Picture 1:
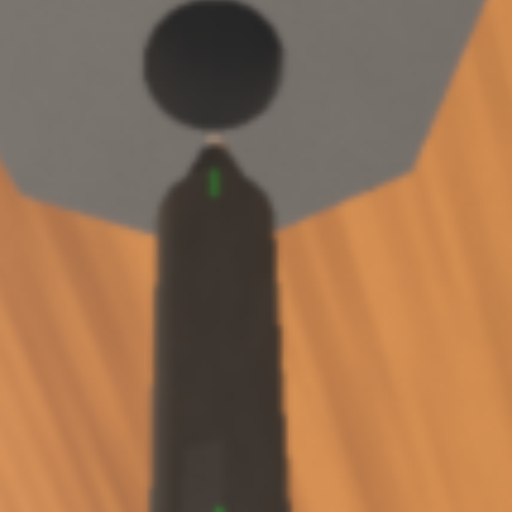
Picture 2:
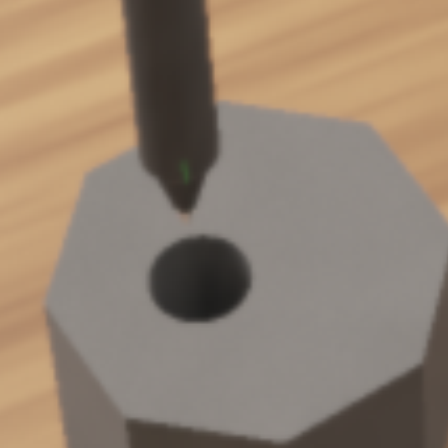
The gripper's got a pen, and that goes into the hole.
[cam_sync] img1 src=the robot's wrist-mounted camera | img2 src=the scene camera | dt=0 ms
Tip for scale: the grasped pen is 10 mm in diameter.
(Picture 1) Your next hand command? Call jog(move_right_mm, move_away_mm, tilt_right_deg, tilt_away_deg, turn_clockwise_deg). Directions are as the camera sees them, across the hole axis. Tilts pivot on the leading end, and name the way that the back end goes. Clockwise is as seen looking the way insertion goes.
jog(0.1, -0.9, 0, 0, 0)
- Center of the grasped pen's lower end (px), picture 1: (214, 139)
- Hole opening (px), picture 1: (214, 65)
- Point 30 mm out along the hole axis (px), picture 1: (216, 221)
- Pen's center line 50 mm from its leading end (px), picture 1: (219, 449)
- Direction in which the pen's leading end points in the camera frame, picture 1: [0.00, -0.63, 0.77]
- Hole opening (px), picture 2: (200, 278)
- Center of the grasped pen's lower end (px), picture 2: (186, 221)
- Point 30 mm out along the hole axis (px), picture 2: (185, 142)
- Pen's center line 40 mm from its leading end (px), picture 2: (166, 30)
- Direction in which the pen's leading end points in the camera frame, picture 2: [-0.04, 0.68, 0.73]
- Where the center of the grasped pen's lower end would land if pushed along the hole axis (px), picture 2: (192, 279)
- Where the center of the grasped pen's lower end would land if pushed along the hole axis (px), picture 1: (213, 74)
